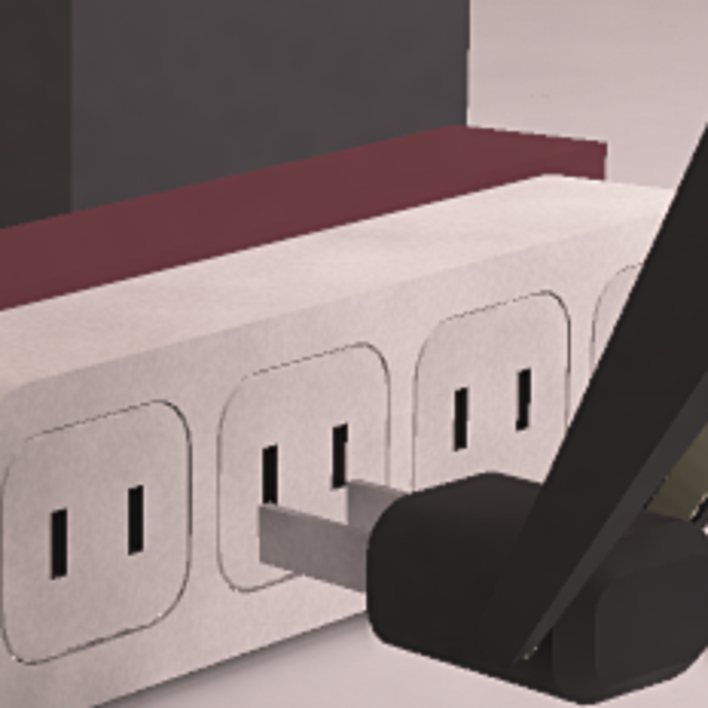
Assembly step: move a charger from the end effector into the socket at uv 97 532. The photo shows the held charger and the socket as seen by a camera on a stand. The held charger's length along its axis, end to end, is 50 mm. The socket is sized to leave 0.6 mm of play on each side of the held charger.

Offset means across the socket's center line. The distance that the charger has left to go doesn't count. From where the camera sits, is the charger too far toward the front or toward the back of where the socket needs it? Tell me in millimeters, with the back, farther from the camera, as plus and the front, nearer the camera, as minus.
+12.3 mm

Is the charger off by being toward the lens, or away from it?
Away from the lens, 12.3 mm.

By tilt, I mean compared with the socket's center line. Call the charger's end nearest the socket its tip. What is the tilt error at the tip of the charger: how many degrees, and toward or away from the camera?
9° away from the camera

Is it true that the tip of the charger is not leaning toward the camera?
Yes

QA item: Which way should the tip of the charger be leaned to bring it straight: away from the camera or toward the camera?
The tip should be leaned 9° toward the camera.

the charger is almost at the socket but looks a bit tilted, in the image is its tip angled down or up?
its tip is angled up.

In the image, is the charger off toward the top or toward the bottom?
Top

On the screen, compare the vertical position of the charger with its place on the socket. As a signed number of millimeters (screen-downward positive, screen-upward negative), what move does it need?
+6.0 mm
